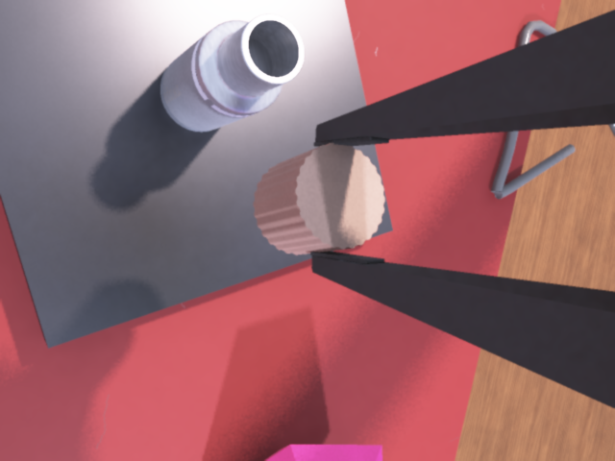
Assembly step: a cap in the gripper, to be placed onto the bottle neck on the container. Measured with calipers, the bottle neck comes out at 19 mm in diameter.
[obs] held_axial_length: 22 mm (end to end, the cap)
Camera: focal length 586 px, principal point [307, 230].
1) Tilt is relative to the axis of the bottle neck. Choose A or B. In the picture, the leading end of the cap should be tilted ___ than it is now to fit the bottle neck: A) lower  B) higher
B
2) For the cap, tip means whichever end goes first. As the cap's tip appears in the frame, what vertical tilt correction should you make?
Tip tilted up
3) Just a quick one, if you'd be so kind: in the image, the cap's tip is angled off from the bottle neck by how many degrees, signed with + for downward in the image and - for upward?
+6°
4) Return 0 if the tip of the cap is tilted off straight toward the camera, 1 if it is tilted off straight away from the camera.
0
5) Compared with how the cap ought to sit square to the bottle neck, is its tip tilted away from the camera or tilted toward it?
Toward it
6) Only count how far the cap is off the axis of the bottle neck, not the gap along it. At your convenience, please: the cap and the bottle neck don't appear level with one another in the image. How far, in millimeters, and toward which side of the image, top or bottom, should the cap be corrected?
Toward the top, 42.2 mm
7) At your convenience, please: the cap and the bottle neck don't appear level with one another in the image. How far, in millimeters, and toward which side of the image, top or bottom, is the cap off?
Toward the bottom, 42.2 mm
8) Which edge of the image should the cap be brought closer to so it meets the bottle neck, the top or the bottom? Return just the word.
top
